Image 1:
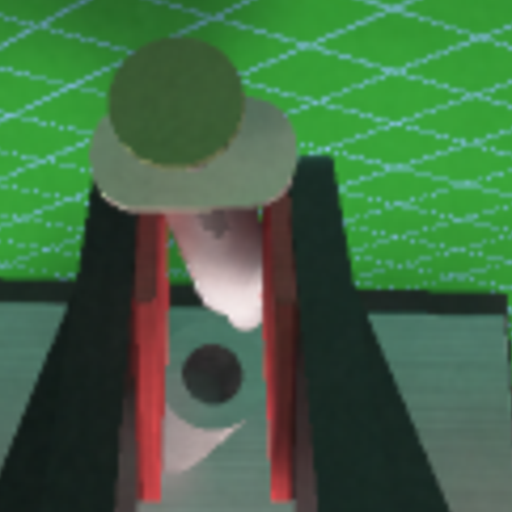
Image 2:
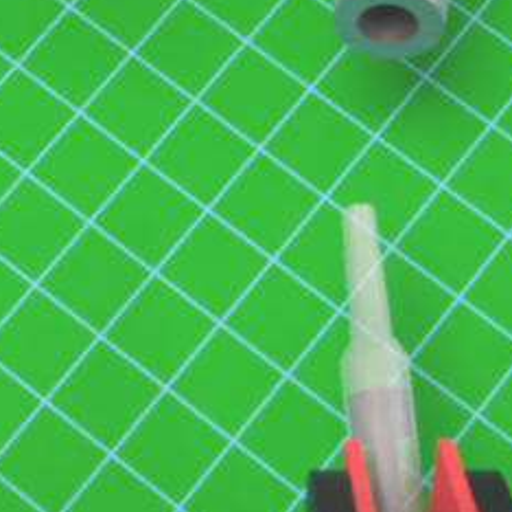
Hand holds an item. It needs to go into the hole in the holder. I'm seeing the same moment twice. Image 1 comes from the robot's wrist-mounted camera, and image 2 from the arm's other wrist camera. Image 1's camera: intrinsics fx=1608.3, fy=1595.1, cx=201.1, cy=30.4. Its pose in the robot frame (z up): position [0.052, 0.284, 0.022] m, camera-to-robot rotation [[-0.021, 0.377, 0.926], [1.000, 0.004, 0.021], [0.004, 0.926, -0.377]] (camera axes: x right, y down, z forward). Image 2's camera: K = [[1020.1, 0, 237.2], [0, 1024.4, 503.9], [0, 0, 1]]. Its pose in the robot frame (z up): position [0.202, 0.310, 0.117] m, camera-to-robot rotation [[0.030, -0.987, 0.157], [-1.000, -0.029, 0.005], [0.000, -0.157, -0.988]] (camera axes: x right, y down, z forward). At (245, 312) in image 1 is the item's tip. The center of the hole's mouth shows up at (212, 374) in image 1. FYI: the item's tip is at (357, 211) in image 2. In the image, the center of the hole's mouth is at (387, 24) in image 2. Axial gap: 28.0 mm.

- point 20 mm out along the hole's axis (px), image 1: (234, 349)
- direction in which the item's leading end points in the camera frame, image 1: [0.09, 0.36, 0.93]
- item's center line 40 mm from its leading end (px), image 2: (386, 478)
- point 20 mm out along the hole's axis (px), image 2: (370, 149)
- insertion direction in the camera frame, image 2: [0.15, -0.98, 0.16]
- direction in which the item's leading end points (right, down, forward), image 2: [-0.08, -0.98, 0.17]
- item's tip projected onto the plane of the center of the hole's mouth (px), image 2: (382, 38)
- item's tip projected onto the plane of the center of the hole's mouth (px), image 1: (214, 351)
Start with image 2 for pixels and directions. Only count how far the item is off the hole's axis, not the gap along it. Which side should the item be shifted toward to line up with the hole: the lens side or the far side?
the lens side
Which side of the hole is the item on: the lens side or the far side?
the far side
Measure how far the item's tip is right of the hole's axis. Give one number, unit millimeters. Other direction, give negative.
-0.5
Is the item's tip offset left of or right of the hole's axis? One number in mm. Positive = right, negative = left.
-0.5
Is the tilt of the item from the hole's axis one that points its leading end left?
yes
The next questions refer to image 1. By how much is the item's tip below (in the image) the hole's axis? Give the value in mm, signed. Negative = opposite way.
-3.5
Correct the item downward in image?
Yes
